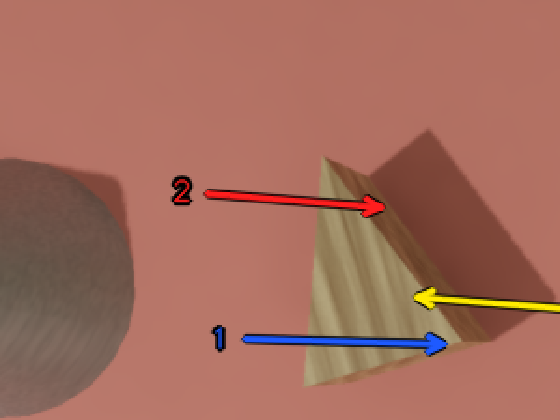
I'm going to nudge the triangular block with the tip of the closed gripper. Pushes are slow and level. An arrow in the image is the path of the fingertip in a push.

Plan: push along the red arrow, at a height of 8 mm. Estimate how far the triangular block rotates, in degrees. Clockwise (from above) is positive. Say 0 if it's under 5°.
31

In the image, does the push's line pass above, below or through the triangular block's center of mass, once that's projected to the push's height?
Above it

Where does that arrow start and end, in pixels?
From [208, 193] to [380, 207]
